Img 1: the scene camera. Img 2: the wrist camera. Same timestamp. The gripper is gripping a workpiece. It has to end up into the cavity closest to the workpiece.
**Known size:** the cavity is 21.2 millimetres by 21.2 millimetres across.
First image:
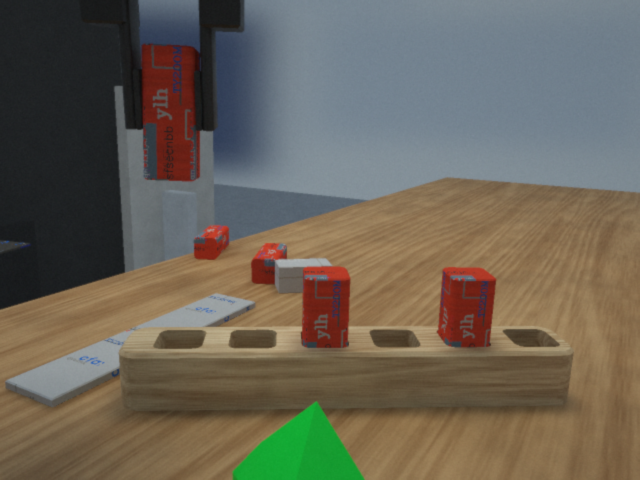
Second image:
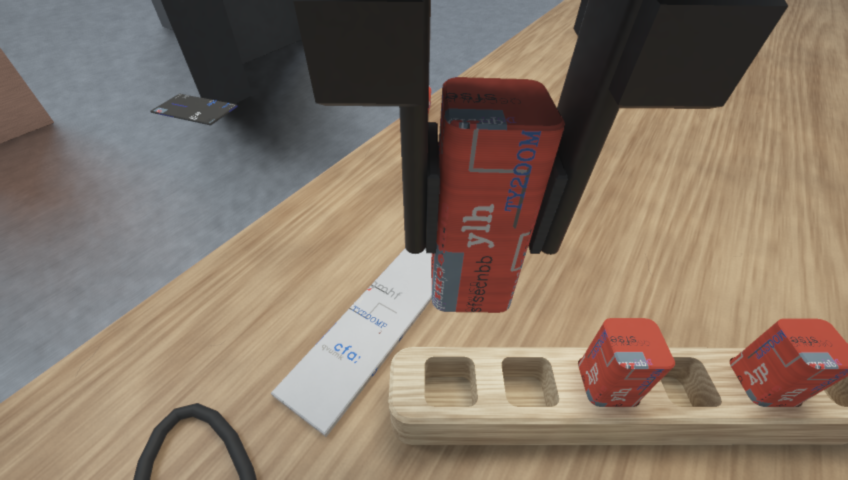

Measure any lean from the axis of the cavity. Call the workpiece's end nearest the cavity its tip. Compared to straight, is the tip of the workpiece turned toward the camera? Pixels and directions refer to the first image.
Yes

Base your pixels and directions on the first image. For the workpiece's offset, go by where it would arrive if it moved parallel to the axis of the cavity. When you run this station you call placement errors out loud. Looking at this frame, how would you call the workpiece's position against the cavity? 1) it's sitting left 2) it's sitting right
1

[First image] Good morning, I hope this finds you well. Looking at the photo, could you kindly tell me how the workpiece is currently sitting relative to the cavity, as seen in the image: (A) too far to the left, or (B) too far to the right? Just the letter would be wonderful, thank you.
A

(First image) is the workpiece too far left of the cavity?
yes

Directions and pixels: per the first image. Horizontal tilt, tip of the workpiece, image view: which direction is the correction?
Right

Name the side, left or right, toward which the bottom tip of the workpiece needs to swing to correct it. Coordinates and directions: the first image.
right

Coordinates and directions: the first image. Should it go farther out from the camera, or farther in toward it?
Farther out from the camera, 6.4 mm.

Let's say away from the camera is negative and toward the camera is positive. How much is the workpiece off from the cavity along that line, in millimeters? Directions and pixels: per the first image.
+6.4 mm
